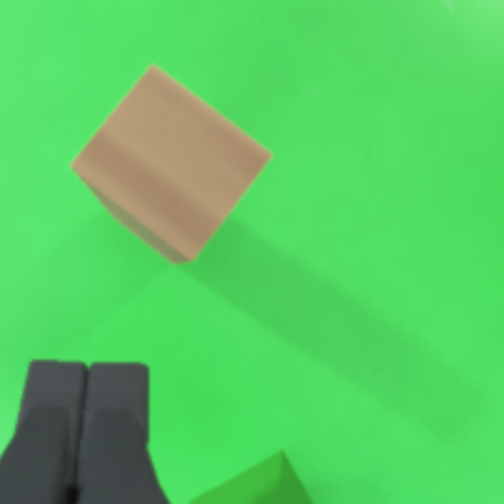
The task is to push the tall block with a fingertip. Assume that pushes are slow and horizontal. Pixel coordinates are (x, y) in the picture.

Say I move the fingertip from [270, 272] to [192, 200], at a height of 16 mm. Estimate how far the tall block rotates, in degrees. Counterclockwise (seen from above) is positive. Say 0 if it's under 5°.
29
